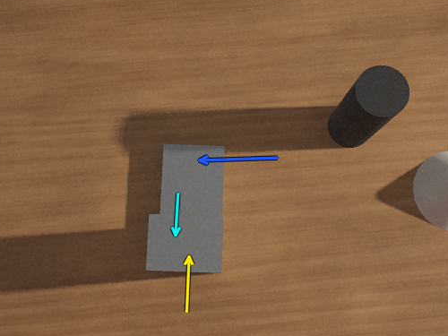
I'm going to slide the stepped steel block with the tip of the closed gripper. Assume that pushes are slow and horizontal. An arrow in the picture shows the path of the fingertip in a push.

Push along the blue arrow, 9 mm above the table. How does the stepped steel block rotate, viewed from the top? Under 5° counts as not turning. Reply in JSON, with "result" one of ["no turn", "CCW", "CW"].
{"result": "CCW"}
